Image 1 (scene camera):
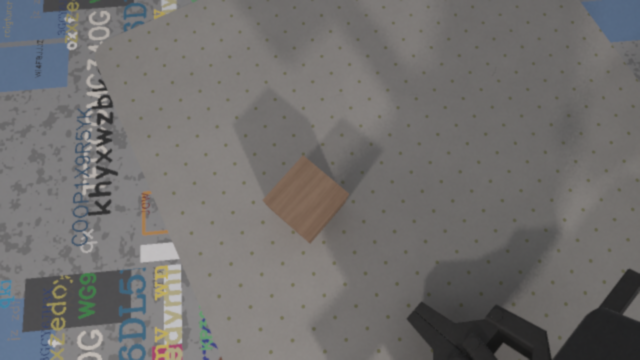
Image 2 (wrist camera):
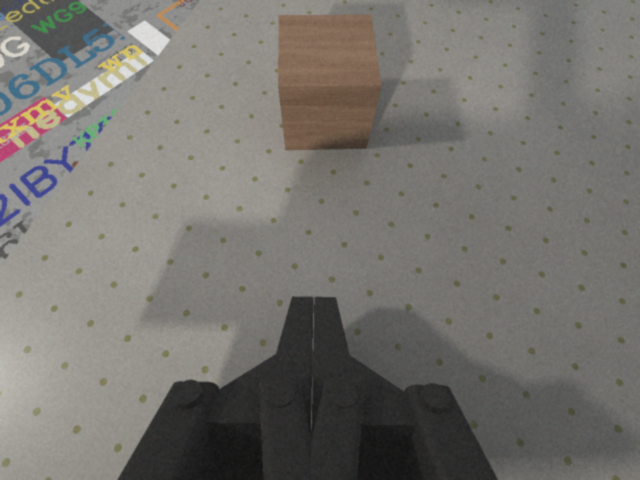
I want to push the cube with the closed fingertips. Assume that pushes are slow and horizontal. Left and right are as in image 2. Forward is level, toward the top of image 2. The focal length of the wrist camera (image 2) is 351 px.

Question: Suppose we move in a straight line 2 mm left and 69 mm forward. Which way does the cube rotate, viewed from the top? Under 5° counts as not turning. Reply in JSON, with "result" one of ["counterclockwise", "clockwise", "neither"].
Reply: {"result": "clockwise"}

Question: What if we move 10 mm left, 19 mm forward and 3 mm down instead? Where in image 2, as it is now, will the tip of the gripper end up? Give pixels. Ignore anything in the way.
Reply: [276, 261]

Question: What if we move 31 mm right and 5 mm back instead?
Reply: [439, 349]
